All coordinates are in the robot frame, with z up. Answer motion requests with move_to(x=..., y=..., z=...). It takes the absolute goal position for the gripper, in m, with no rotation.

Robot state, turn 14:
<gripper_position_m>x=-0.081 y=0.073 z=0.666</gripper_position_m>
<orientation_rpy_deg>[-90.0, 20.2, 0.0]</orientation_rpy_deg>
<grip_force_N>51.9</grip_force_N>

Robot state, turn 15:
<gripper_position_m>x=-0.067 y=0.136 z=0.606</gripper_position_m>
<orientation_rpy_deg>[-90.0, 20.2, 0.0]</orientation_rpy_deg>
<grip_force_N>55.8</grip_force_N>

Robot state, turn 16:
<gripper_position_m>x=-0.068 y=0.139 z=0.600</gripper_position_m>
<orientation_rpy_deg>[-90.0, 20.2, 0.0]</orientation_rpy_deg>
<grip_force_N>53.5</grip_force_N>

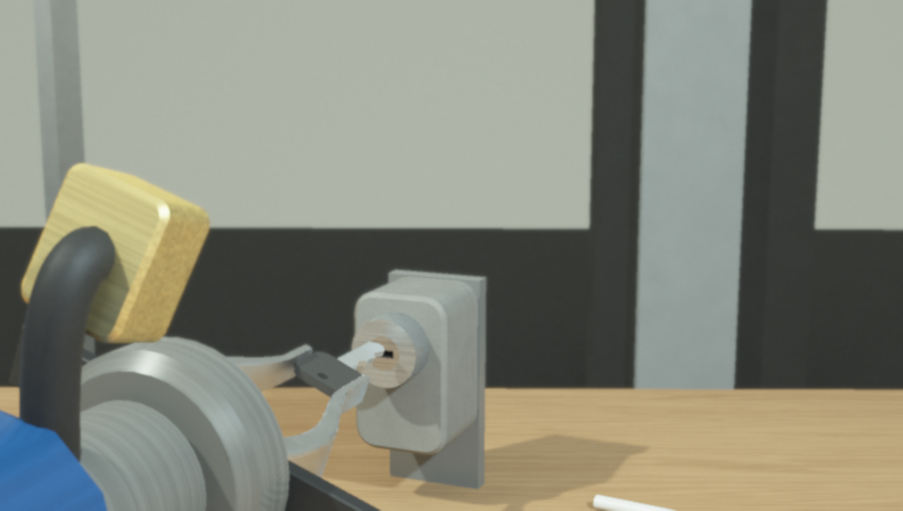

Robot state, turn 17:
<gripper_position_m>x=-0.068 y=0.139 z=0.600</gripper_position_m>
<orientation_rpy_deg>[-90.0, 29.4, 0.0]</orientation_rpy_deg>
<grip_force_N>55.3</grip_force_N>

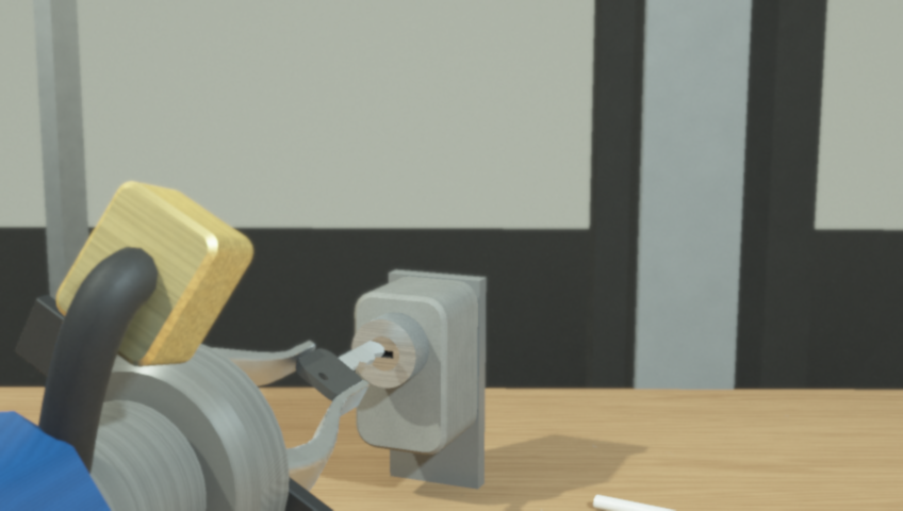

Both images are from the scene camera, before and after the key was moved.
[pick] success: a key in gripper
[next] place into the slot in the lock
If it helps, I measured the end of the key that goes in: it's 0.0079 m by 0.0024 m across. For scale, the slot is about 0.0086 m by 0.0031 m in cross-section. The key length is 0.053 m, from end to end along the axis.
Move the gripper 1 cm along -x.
move_to(x=-0.078, y=0.139, z=0.600)
